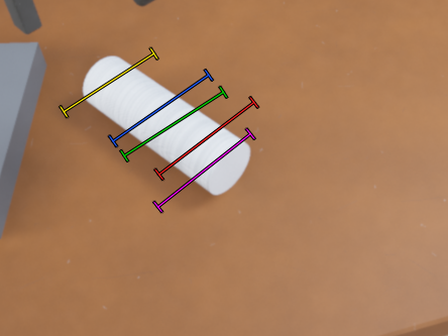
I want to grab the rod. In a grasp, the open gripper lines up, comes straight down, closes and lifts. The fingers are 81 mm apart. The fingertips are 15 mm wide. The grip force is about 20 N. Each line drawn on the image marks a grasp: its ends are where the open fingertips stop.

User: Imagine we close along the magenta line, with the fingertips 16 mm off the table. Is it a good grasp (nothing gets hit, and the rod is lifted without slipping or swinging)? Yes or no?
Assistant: Yes
